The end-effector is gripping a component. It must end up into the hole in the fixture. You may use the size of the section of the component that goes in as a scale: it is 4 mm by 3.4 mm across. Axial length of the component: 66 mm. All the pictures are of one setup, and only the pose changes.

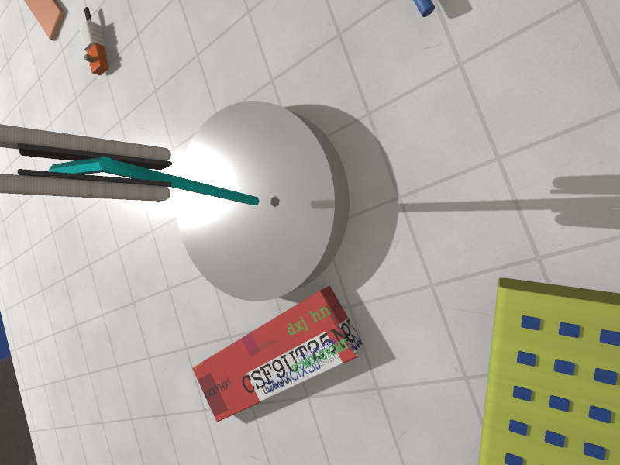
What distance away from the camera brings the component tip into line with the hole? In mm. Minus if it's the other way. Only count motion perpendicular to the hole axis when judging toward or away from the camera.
0
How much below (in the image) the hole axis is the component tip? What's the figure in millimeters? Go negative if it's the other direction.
0
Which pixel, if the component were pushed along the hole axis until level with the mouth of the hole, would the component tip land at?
(275, 201)
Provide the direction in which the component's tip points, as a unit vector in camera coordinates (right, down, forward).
[0.48, 0.07, 0.87]

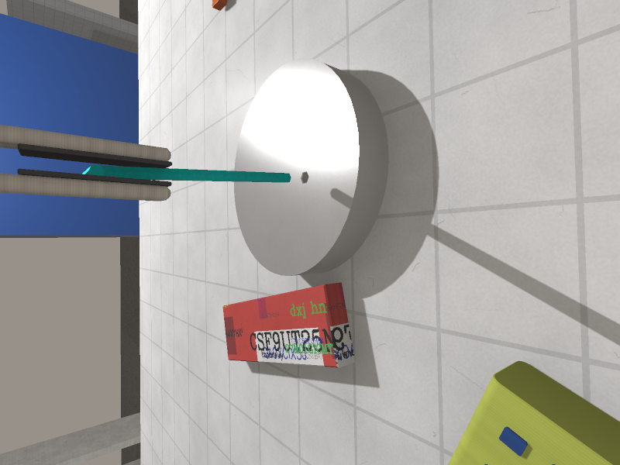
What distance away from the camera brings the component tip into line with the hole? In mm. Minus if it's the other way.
+4
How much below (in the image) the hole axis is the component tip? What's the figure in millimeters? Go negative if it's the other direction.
+1
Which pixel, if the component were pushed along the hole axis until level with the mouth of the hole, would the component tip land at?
(310, 180)
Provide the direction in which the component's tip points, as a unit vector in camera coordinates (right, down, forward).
[0.78, -0.07, 0.62]

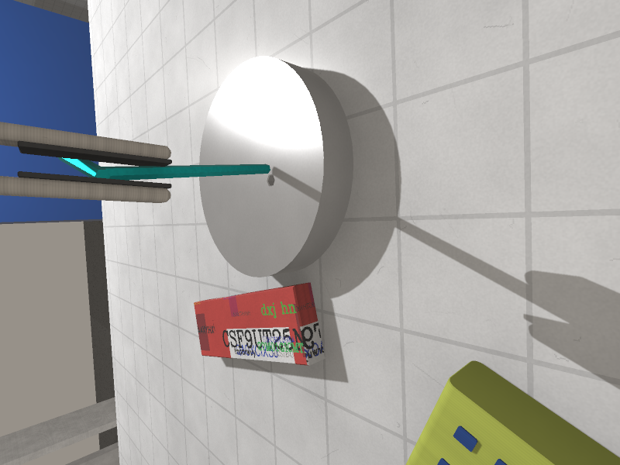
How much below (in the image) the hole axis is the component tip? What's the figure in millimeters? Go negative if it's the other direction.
-5
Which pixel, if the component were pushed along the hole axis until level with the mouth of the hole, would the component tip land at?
(270, 169)
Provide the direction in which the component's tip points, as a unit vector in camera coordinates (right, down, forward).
[0.59, -0.17, 0.79]

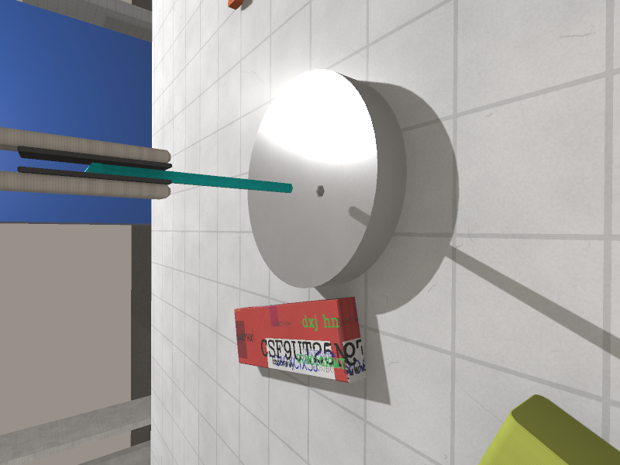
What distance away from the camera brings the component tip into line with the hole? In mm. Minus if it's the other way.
0
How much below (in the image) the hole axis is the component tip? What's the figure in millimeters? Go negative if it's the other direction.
0
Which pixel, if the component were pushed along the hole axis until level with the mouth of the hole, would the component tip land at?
(320, 191)
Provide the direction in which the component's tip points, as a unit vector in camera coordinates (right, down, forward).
[0.79, 0.00, 0.61]

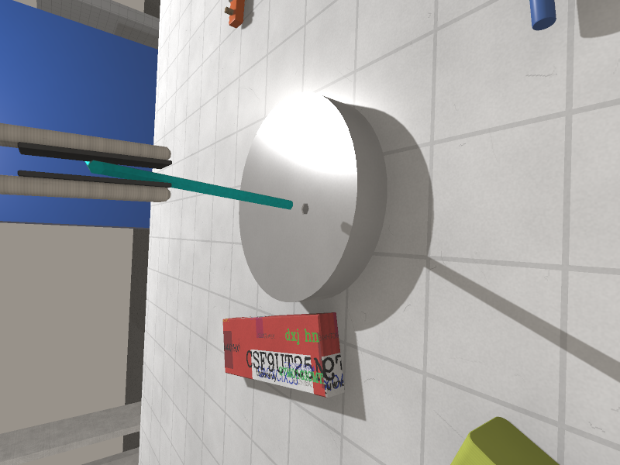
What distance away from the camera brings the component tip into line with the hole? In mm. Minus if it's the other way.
+8
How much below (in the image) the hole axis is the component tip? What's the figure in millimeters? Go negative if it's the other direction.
-1
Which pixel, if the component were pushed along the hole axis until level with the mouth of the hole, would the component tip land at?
(317, 208)
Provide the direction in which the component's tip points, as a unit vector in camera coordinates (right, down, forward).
[0.80, 0.12, 0.59]
